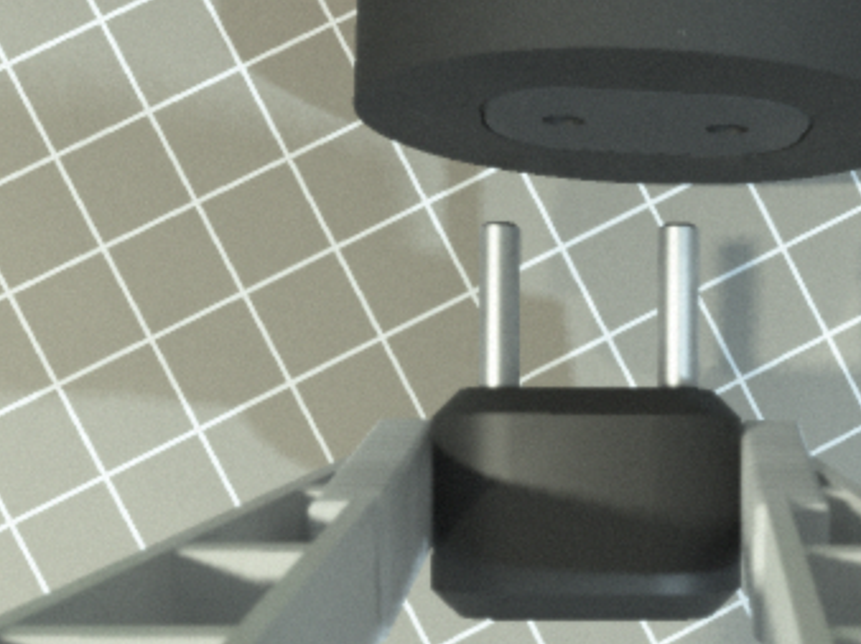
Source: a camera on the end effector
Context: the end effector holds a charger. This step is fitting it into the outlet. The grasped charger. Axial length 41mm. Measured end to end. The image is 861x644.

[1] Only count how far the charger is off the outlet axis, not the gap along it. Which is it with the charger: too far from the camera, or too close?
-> Too close to the camera, 14.8 mm.

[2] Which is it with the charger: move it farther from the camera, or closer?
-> Move it farther from the camera, 14.8 mm.

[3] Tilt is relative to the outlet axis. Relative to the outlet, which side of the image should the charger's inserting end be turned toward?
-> Right

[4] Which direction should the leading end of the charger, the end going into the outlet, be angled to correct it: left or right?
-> right

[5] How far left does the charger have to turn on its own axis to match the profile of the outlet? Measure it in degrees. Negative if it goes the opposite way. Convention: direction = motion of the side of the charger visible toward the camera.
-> -4

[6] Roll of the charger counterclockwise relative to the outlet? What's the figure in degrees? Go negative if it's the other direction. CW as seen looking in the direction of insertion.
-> 4
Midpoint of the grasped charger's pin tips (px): x=589, y=224
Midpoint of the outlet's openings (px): x=645, y=125
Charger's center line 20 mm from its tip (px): x=588, y=412
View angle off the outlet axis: 77°
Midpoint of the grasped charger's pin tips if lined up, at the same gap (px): x=641, y=248
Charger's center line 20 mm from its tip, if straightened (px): x=583, y=412
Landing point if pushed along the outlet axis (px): x=593, y=90
